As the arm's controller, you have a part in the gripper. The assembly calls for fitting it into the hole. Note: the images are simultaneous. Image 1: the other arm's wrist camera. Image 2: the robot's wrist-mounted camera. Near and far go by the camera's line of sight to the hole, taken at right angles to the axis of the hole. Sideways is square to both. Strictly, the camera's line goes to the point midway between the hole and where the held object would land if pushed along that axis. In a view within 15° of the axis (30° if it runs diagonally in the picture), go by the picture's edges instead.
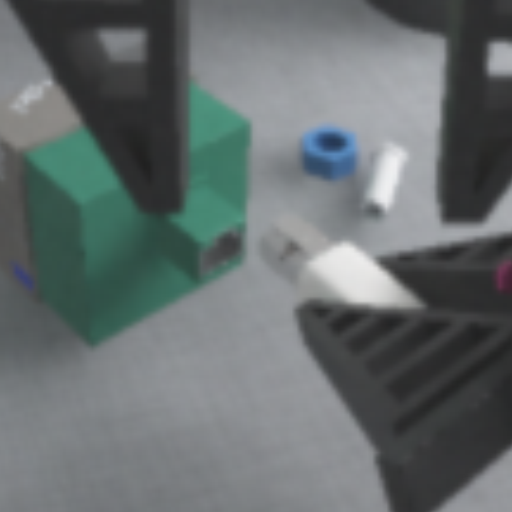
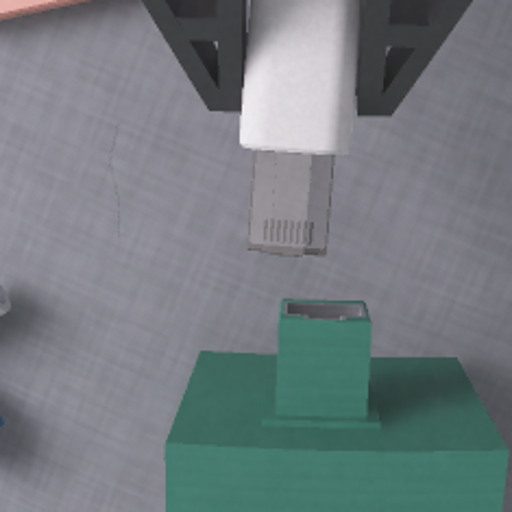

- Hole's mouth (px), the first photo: [223, 252]
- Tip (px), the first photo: [278, 235]
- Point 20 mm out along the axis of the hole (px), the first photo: [280, 297]
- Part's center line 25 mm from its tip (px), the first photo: [352, 297]
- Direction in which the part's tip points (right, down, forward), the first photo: [-0.65, -0.50, 0.58]
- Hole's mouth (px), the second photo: [324, 309]
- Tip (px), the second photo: [286, 249]
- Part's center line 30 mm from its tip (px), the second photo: [302, 49]
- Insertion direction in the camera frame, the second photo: [-0.03, 1.00, -0.01]
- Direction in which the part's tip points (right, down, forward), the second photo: [-0.08, 1.00, -0.03]
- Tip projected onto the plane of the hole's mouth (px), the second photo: [284, 324]
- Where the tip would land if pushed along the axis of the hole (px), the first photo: [244, 210]

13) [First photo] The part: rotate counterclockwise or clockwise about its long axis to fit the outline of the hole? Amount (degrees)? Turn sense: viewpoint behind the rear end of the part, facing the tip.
0 deg

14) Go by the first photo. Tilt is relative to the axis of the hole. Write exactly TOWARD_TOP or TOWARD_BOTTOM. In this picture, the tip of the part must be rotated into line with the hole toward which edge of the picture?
TOWARD_BOTTOM

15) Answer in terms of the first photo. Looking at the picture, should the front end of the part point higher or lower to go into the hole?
lower
